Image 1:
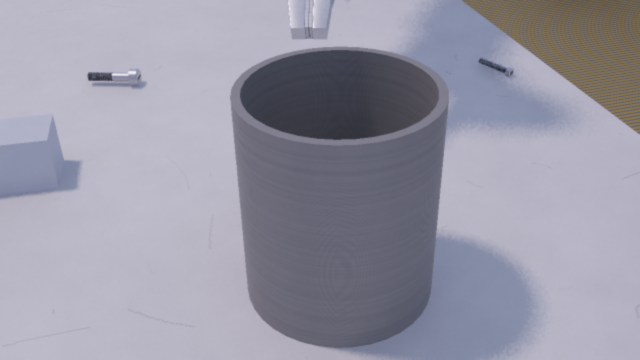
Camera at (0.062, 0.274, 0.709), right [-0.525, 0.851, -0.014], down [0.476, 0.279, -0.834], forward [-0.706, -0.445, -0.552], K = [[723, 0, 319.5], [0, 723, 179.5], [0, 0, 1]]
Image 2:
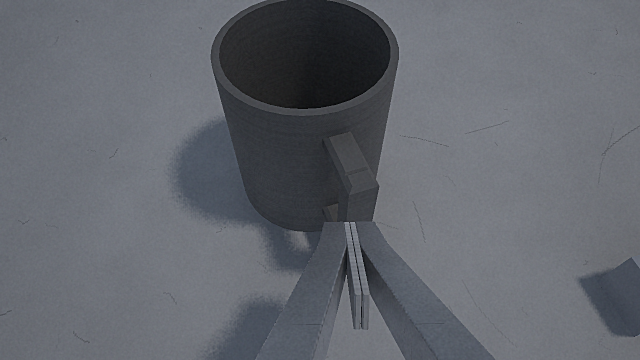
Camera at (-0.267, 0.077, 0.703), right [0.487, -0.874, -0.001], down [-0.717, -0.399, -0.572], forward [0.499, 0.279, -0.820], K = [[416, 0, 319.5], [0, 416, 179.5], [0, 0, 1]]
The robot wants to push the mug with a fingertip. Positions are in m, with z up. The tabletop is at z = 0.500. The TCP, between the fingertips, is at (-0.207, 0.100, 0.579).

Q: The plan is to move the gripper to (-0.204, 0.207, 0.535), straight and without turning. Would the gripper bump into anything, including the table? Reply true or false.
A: false
